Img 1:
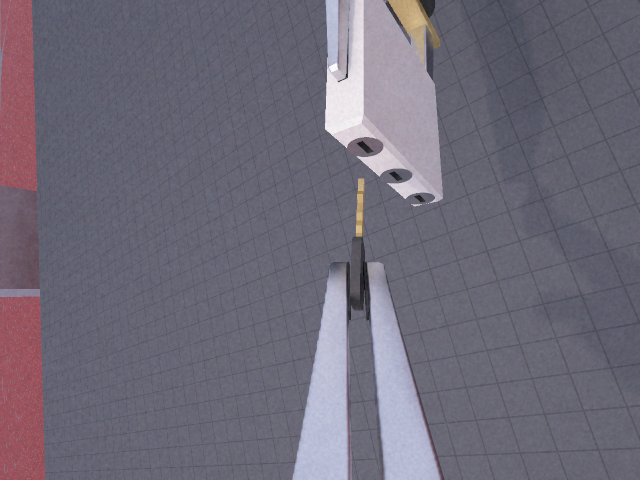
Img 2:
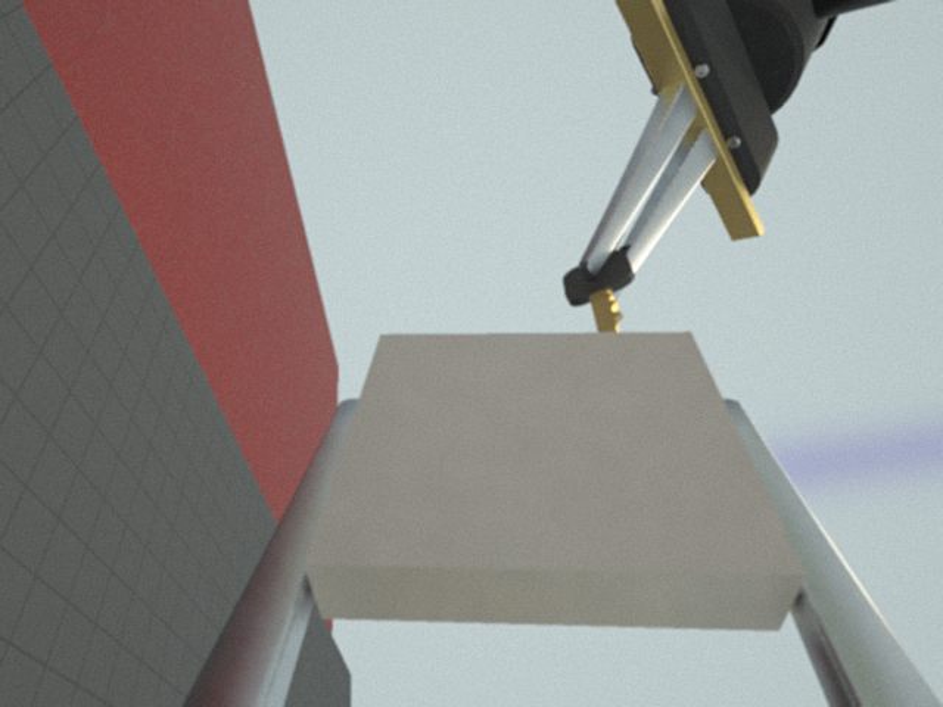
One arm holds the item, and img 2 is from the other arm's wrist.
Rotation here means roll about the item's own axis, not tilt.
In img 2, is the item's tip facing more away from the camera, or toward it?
Toward
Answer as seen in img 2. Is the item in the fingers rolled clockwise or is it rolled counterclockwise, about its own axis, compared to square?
Clockwise
